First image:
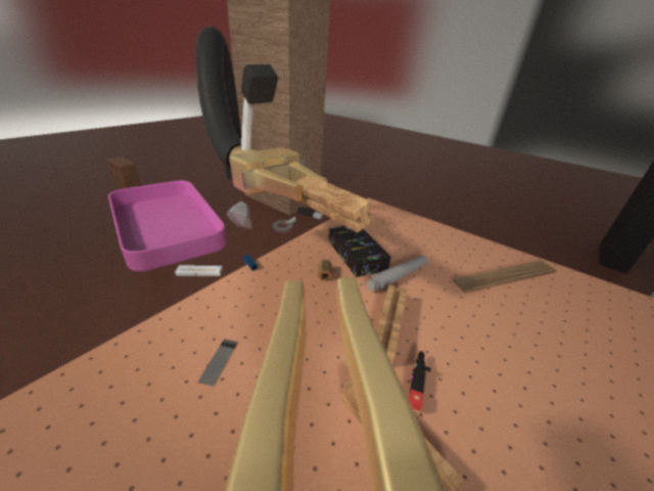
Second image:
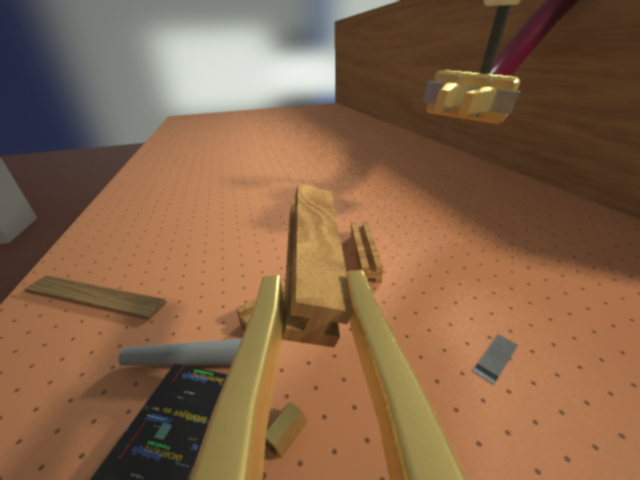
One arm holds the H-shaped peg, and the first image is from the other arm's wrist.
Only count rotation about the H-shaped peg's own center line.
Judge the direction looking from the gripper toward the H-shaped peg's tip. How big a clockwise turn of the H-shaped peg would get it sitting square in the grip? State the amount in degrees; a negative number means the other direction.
-19

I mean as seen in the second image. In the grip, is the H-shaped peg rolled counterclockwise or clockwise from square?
clockwise

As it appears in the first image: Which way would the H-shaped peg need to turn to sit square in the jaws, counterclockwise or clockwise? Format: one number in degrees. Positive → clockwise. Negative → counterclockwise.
19

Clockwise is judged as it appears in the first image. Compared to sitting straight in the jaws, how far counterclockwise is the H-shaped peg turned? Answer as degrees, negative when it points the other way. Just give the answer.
19
